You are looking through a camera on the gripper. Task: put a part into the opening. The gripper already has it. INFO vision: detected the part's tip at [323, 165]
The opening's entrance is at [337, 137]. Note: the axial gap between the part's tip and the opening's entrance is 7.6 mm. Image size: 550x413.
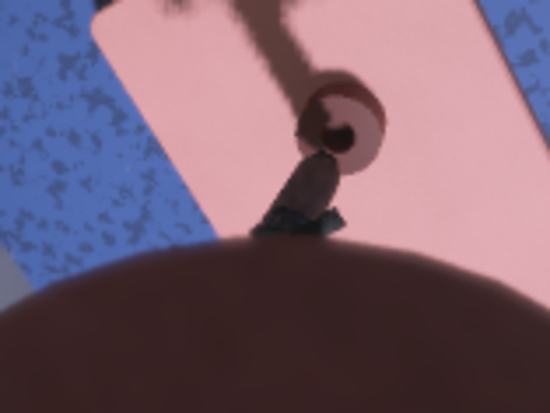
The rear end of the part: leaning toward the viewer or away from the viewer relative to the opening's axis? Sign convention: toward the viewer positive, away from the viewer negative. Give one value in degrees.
8
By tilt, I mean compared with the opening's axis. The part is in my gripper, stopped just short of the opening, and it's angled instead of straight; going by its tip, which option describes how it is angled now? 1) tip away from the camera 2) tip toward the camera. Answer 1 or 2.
1
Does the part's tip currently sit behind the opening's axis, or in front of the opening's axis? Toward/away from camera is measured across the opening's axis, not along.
behind
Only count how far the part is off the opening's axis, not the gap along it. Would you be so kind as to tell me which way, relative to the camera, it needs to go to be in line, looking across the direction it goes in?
Toward the camera
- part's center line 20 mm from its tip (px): [304, 199]
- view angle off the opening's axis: 25 degrees
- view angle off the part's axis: 19 degrees
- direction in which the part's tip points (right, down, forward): [0.29, -0.30, 0.91]
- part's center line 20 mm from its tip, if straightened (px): [304, 214]
